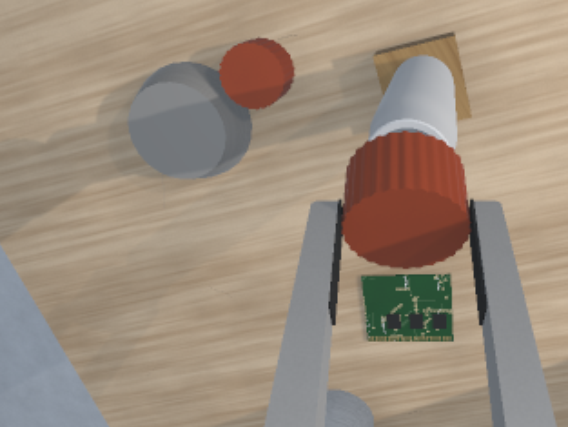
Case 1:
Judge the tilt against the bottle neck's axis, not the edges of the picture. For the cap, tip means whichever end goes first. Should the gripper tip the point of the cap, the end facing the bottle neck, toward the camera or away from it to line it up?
Away from it

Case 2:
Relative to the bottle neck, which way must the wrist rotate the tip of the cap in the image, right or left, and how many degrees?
Right, 9 degrees

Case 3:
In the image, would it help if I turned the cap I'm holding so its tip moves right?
Yes

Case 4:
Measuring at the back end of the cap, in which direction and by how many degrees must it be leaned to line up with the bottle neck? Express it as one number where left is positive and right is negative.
+9°
